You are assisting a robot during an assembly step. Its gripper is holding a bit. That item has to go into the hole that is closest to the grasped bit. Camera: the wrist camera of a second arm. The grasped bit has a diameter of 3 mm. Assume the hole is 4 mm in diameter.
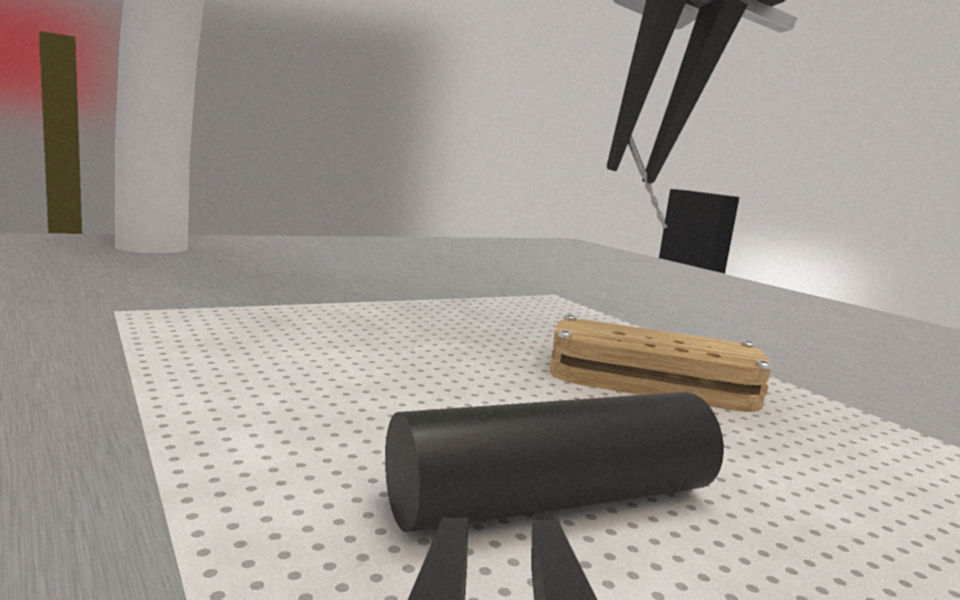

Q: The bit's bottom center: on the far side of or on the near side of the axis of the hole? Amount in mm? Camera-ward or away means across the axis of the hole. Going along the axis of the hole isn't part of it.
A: 0 mm

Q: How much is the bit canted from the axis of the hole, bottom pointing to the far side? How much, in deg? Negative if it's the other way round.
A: 11

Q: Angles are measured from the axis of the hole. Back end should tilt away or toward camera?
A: away

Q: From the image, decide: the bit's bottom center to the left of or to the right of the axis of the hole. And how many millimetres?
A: 1 mm left

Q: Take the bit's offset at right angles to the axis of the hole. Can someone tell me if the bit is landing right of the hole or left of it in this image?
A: It's landing left of it.

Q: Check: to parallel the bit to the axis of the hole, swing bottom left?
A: Yes

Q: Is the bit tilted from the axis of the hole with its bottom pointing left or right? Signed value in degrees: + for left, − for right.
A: -29

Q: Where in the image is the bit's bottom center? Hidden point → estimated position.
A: (664, 227)

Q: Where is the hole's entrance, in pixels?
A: (648, 337)

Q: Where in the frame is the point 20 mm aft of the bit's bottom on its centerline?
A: (649, 188)

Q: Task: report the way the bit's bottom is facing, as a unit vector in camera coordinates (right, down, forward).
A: [0.42, 0.88, 0.23]

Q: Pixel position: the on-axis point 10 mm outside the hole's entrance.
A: (651, 318)

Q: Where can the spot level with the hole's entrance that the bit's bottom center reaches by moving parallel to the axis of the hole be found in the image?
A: (646, 337)
